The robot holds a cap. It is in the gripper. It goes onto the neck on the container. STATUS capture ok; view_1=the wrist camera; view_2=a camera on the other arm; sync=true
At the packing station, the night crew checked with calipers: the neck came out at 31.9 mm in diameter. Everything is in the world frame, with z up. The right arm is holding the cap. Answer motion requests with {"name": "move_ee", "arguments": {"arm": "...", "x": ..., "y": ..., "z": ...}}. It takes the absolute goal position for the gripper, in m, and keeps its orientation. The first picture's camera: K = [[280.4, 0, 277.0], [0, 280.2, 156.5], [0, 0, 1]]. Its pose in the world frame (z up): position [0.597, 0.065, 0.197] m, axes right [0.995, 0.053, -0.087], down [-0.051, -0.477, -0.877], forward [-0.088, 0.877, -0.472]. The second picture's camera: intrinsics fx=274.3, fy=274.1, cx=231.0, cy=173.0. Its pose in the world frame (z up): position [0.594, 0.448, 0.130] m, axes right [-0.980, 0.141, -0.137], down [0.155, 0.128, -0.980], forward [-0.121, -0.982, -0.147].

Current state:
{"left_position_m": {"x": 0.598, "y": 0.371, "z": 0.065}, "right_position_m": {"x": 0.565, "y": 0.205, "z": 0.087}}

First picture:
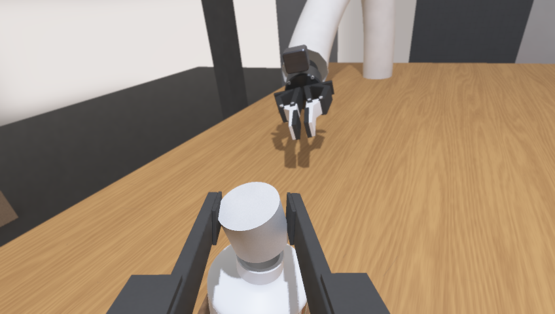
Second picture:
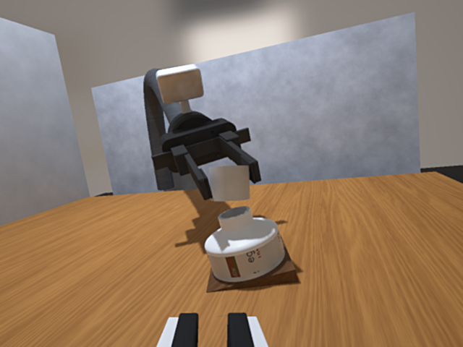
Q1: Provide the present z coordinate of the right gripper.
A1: 0.087
